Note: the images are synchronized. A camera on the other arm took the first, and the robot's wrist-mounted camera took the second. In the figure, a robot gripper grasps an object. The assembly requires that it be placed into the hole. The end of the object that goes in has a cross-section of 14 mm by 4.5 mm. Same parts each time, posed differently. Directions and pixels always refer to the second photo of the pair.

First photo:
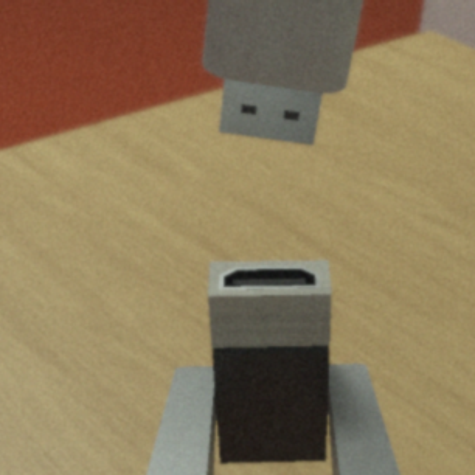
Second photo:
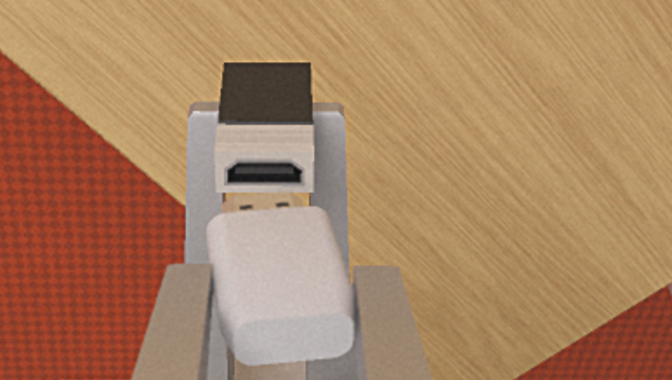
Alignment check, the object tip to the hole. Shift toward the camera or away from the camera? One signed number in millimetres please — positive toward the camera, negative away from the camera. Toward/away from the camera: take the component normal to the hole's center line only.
-7.2
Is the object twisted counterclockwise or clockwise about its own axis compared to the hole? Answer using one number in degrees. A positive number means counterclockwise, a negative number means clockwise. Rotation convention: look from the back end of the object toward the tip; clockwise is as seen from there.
-0.3

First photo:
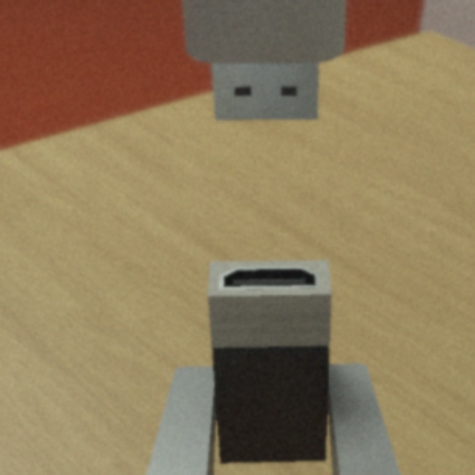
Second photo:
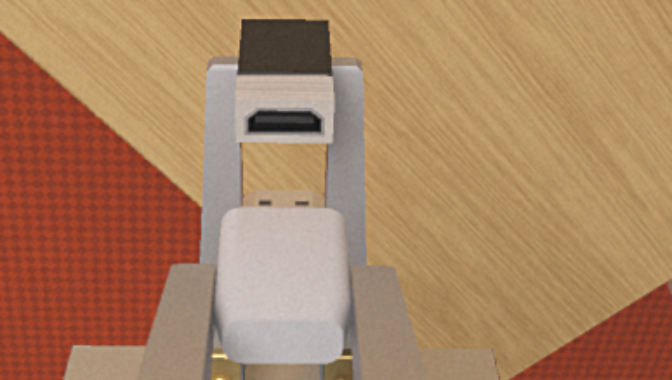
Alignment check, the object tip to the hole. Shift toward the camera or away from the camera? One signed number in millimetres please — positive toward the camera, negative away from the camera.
0.0
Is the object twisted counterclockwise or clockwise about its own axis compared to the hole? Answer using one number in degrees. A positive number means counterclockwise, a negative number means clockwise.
0.0

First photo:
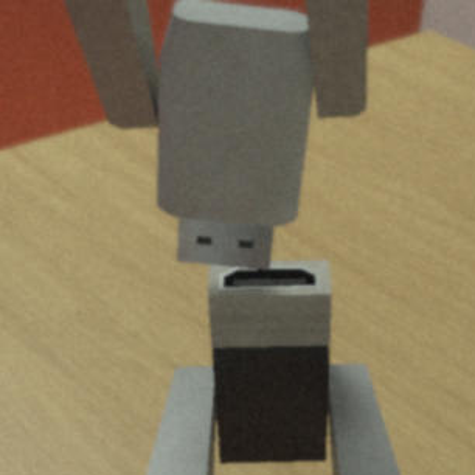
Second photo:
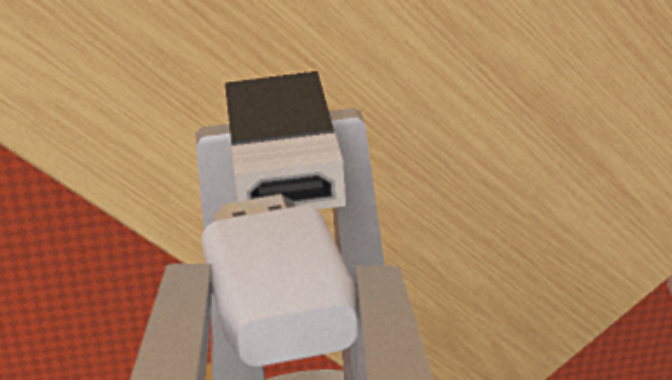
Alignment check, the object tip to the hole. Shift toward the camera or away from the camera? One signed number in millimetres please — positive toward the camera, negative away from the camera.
0.3
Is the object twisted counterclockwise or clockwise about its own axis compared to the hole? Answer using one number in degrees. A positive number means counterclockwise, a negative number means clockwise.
-1.0

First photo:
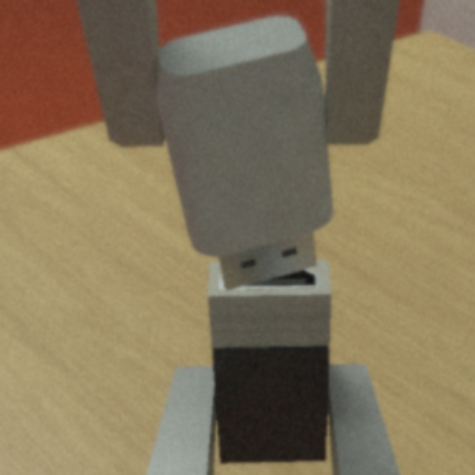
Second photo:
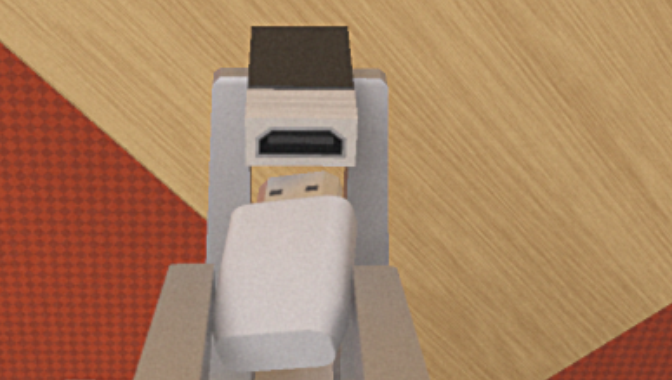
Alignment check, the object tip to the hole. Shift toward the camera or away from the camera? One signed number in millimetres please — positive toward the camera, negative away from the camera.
5.1
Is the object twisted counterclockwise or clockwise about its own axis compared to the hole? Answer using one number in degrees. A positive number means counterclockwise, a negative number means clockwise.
14.4

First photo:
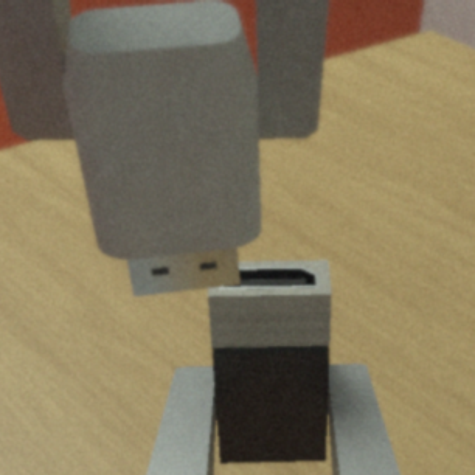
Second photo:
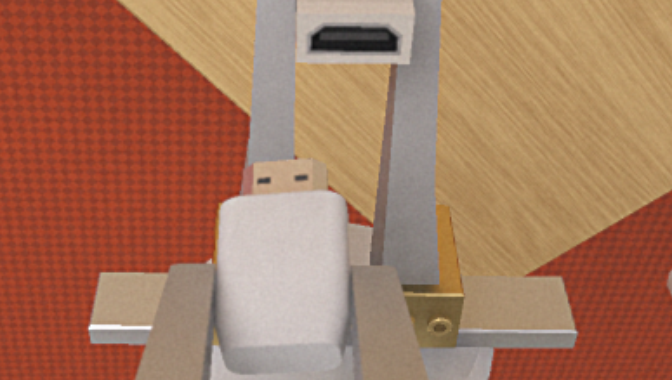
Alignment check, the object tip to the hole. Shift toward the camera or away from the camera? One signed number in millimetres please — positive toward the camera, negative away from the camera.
17.1
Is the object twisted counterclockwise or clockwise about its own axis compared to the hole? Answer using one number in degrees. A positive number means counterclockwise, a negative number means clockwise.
7.9

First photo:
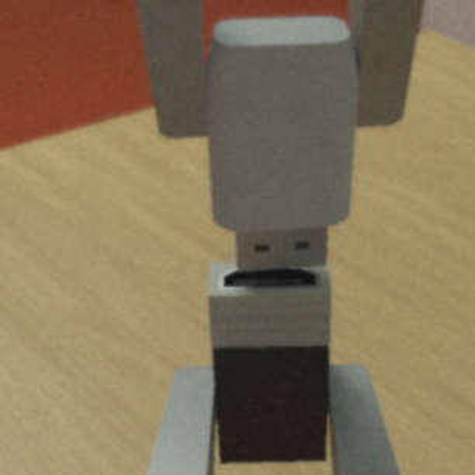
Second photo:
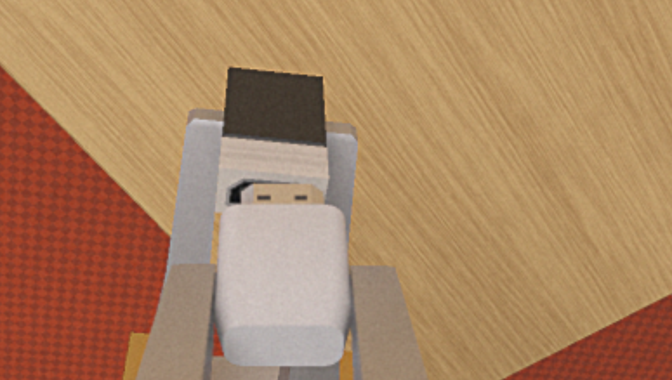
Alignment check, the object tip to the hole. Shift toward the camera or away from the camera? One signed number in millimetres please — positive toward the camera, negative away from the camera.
-1.8
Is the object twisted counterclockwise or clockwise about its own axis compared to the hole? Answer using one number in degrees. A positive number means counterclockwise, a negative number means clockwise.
6.2
